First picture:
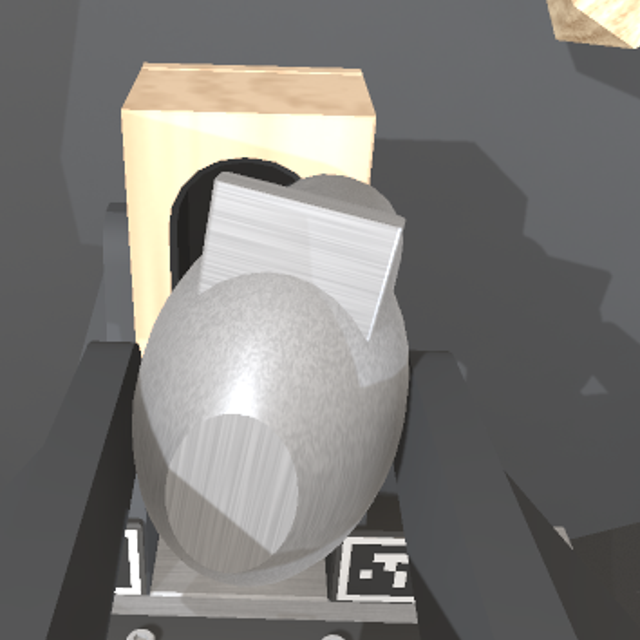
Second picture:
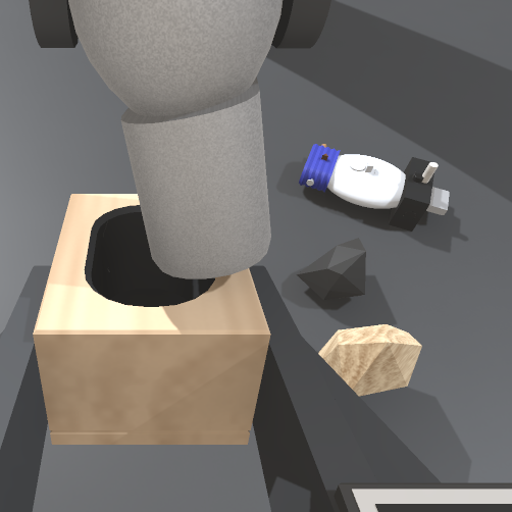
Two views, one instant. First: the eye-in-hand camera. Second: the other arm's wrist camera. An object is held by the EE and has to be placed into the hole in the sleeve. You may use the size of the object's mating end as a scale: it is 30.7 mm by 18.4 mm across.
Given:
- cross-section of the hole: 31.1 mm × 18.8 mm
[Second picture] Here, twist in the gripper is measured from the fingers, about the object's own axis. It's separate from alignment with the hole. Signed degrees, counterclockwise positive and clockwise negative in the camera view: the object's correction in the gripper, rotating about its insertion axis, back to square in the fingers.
9°
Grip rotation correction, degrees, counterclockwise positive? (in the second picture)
+9°
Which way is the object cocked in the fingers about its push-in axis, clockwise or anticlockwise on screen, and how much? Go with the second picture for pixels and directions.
clockwise, 9°
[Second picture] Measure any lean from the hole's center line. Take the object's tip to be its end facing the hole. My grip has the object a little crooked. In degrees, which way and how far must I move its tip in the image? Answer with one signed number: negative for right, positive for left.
12°
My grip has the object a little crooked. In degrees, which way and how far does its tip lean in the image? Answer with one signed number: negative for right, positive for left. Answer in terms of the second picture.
-12°
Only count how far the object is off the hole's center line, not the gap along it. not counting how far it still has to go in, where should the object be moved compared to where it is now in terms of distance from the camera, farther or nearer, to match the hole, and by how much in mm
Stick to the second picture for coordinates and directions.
nearer, 1.3 mm
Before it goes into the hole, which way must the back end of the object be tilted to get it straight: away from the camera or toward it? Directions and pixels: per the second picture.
The back end must be tilted 4° toward the camera.
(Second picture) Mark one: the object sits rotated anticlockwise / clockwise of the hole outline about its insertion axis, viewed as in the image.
clockwise
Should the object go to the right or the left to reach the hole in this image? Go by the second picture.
The left
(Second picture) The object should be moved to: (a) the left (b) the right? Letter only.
a
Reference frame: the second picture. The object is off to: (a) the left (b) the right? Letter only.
b
